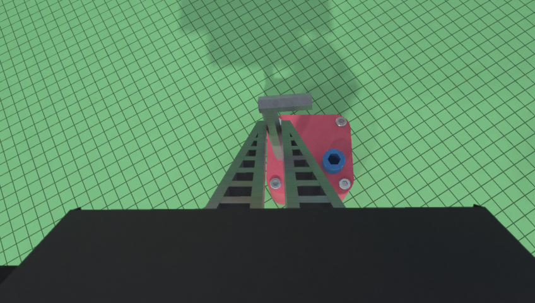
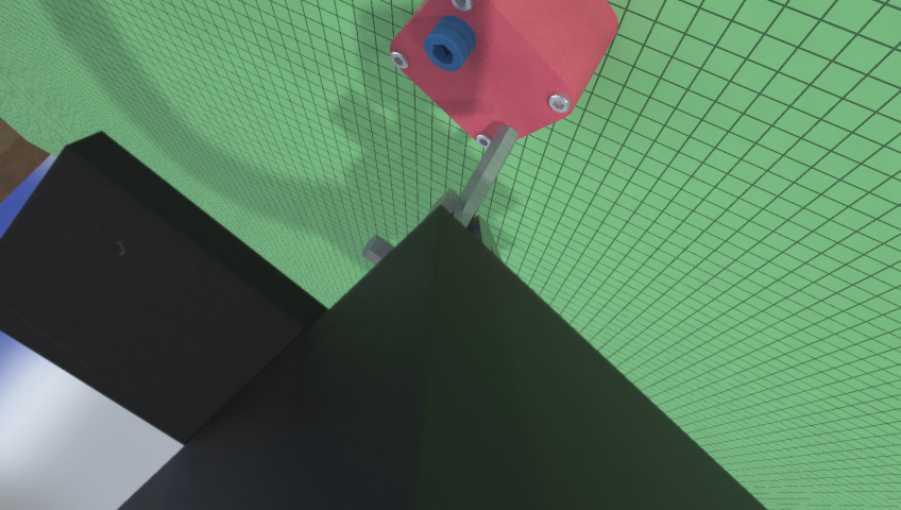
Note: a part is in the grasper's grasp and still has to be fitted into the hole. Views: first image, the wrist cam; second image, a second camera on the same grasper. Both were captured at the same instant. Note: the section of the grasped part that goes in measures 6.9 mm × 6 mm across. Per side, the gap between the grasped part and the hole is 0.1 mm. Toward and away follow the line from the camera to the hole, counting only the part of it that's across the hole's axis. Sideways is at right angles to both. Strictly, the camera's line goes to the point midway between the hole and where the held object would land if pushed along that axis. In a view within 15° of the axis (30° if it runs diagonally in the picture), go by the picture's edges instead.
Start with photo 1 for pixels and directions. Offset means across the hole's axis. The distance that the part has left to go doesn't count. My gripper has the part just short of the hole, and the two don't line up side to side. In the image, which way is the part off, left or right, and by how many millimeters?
Left, 29.2 mm
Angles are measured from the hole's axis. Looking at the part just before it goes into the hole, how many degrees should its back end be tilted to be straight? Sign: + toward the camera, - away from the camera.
+4°
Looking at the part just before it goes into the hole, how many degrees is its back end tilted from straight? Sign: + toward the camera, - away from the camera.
-4°
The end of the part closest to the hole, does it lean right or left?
It leans right.
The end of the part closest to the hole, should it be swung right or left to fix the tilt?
It should be swung left.
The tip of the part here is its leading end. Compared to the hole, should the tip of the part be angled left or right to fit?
Left.
